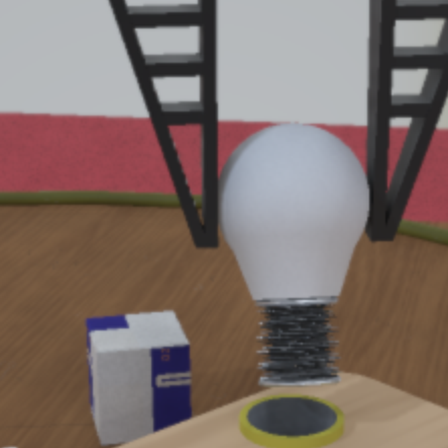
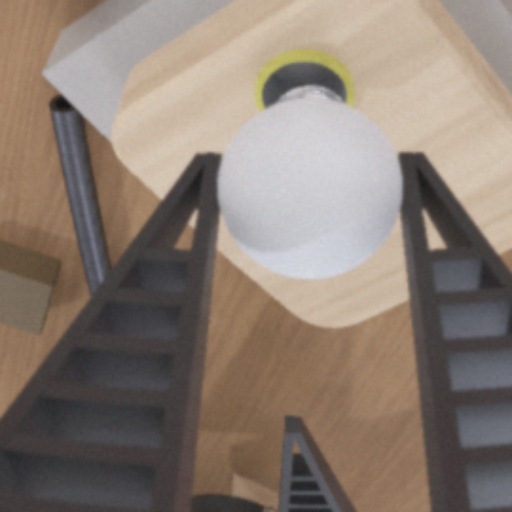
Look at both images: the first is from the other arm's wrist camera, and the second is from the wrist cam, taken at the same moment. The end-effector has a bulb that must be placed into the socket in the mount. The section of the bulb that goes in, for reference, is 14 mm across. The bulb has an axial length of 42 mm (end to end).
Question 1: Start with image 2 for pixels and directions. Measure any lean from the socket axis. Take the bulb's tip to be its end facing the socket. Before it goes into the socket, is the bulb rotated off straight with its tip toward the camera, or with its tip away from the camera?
It's rotated with its tip away from the camera.
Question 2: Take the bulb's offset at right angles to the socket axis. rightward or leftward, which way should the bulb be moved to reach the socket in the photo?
leftward
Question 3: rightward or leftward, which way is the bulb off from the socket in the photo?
rightward
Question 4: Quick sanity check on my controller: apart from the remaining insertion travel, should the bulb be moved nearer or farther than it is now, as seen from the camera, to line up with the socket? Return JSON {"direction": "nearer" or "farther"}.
{"direction": "nearer"}
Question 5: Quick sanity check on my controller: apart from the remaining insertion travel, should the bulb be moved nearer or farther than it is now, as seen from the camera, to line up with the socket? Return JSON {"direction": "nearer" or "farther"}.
{"direction": "nearer"}
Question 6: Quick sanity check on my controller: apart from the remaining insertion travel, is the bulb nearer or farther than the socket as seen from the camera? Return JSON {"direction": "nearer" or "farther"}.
{"direction": "farther"}
